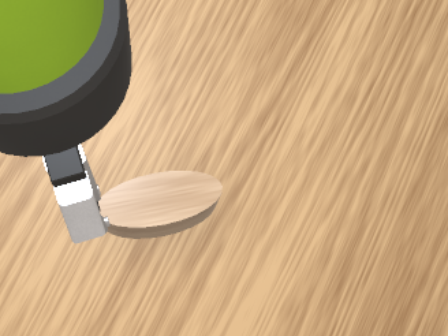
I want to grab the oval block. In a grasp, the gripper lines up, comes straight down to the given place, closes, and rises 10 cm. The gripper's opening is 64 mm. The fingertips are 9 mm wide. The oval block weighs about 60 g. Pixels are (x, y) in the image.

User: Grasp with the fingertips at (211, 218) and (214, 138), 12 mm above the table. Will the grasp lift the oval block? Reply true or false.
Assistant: false
